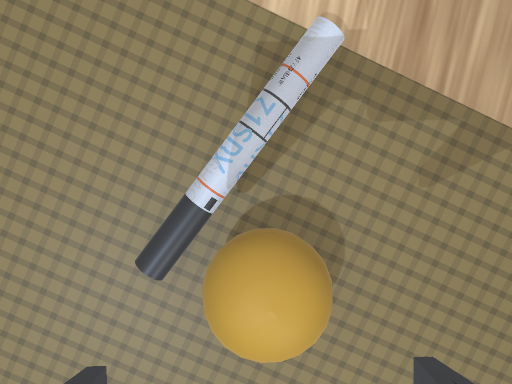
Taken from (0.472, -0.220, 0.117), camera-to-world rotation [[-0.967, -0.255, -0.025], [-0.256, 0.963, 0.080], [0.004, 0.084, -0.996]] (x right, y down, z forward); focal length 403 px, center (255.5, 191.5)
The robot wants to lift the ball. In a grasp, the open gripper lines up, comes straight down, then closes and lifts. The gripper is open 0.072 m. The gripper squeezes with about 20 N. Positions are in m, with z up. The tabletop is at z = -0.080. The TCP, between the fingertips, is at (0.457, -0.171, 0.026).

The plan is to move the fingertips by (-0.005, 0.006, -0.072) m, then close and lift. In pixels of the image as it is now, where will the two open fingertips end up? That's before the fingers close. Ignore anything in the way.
(178, 301) and (352, 296)

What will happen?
It's held firmly, and lifts cleanly.
